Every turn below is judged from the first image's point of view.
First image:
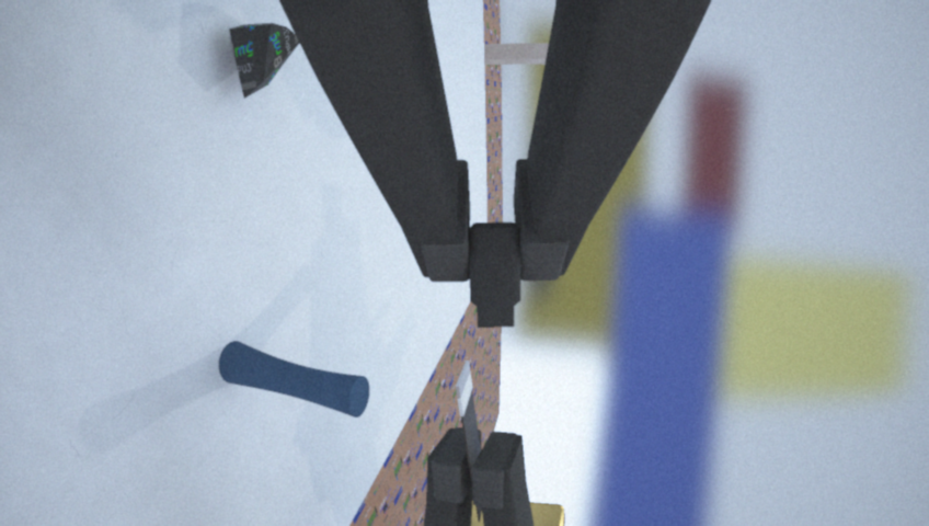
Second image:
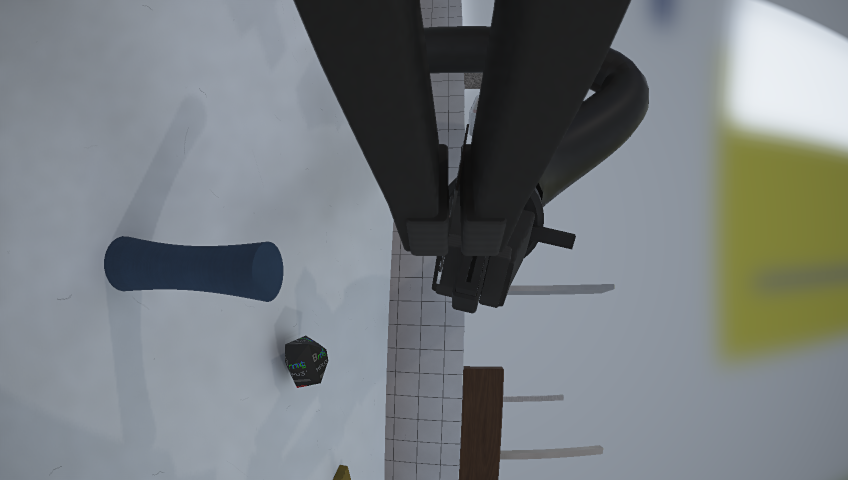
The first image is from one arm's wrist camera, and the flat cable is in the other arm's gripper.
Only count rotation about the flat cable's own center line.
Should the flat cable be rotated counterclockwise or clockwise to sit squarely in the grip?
clockwise
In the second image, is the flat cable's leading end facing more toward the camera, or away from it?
away
